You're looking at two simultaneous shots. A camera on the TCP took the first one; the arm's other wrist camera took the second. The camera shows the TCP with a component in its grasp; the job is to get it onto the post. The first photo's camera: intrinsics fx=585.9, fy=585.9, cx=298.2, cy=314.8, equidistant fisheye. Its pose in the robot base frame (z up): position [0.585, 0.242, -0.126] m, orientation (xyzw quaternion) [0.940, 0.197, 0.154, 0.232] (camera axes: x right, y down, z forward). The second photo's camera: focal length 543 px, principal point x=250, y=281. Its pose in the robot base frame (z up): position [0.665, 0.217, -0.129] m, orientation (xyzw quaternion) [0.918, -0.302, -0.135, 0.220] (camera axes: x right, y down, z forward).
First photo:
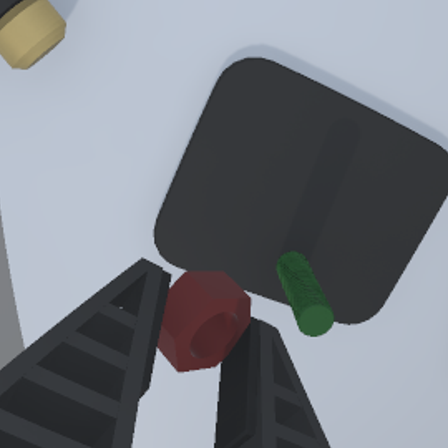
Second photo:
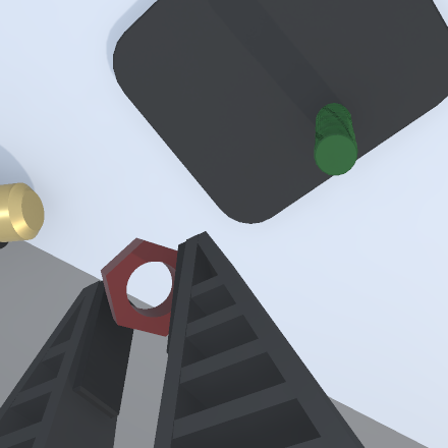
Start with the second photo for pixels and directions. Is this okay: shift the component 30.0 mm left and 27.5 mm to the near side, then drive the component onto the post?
Not yet. That move goes the wrong way. Tilt the component's back end 20.6° left and 28.7° to the far side, pivoting on its leading end. Shift the component 30.0 mm right and 27.5 mm to the near side. Then push it straight on.
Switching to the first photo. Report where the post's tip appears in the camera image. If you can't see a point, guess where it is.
x=316, y=321
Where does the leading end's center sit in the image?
x=187, y=306
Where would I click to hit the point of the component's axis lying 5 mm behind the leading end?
x=203, y=323
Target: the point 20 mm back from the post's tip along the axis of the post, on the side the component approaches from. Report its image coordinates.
x=335, y=365
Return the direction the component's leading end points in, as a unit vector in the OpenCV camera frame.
[-0.65, -0.60, 0.47]
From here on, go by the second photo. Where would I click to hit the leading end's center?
x=146, y=283
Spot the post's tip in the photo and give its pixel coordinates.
x=335, y=155
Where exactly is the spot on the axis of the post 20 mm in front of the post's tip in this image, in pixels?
x=338, y=184
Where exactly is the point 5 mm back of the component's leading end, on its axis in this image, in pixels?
x=151, y=286
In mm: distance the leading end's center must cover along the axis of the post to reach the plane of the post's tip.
31.5 mm
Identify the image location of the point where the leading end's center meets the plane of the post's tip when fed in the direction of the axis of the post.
x=181, y=221
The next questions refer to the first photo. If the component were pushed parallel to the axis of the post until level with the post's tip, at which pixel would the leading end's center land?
x=183, y=240
